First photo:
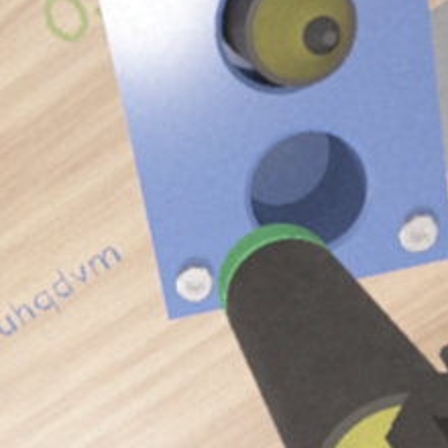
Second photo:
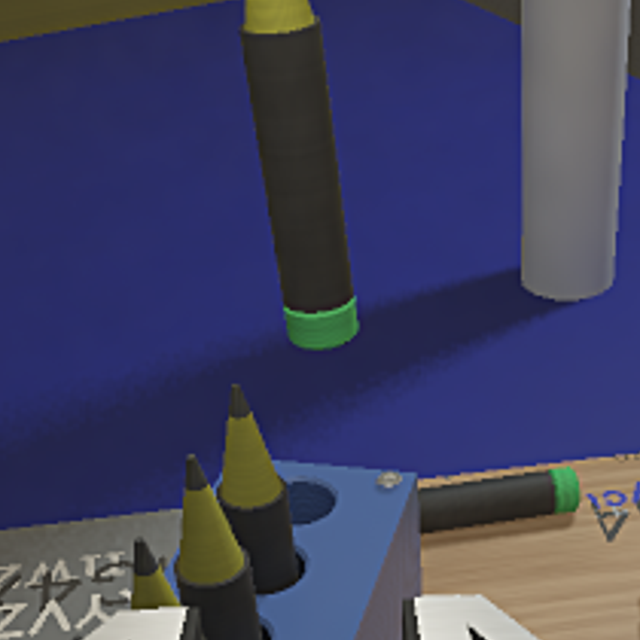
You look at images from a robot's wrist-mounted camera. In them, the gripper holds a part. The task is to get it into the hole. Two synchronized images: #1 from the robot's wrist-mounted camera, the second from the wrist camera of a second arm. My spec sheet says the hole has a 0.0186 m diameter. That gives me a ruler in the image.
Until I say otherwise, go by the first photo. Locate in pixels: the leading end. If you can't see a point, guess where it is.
(275, 280)
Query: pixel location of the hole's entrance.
(309, 192)
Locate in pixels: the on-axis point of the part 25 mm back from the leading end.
(314, 341)
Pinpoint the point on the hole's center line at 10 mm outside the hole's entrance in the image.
(318, 203)
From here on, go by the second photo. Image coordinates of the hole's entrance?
(295, 500)
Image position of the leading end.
(323, 336)
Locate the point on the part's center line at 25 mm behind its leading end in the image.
(307, 219)
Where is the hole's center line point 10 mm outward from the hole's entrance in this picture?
(291, 464)
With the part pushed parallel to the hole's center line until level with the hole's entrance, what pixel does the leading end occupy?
(339, 500)
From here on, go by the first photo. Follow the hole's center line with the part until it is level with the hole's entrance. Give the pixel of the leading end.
(245, 216)
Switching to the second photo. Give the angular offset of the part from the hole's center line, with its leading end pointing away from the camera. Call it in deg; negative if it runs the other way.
-2.5
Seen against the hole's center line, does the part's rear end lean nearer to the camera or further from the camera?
Further
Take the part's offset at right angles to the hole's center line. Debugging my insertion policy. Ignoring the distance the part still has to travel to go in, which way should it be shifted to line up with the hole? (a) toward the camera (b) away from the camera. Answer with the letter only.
b
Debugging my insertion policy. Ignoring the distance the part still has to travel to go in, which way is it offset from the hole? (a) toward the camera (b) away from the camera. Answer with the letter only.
a
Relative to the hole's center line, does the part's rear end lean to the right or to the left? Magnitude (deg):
2.3° left
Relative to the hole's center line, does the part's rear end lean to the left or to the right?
Left
